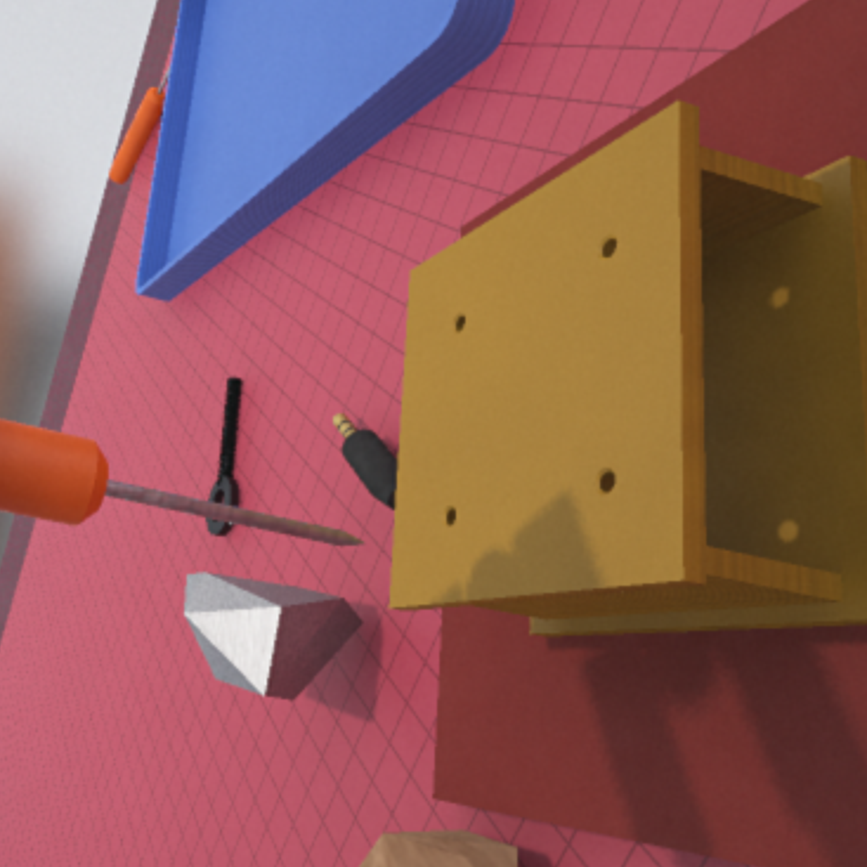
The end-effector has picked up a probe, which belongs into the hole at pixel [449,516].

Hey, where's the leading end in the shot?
[364, 543]
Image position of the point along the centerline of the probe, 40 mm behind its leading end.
[56, 476]
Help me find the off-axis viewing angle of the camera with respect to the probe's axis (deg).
62°
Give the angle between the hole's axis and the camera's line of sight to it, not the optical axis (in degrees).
57°
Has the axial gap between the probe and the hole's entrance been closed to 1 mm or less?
No
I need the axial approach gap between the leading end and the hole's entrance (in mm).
17.8 mm
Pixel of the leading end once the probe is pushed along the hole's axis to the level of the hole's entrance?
[488, 567]
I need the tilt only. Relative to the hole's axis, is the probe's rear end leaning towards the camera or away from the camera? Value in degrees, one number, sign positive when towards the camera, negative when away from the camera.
-1
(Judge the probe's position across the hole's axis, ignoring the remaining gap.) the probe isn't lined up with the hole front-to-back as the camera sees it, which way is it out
forward, toward the camera
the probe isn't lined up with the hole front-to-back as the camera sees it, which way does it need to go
back, away from the camera
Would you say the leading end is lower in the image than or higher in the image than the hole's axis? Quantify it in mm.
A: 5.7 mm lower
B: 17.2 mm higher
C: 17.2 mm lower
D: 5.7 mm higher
A
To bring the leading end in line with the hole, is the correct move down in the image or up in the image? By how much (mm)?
Up, 5.7 mm
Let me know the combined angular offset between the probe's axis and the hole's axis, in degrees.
1°
